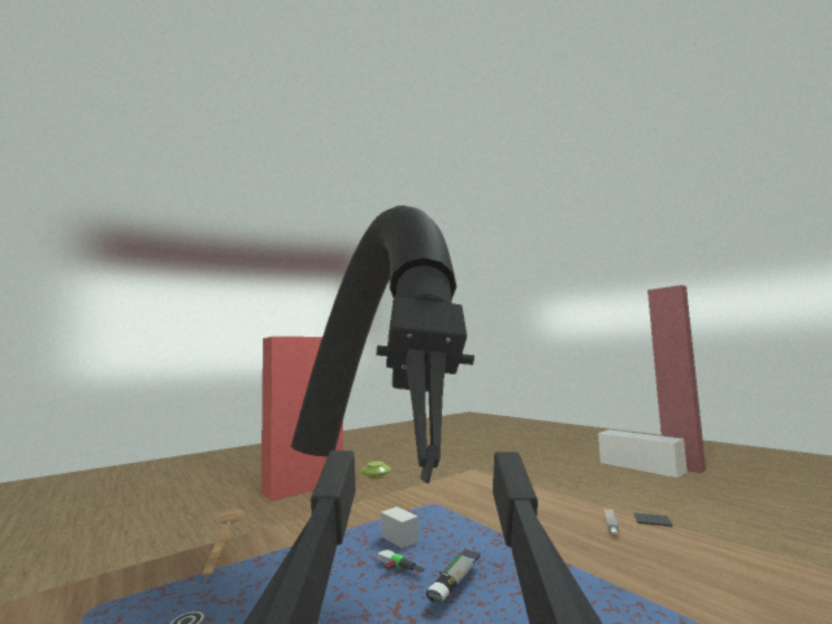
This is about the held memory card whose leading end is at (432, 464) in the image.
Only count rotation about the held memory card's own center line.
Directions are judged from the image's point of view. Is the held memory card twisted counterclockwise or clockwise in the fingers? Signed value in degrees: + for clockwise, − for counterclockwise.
11.2
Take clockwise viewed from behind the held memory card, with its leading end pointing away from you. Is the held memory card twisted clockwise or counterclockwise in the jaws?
counterclockwise
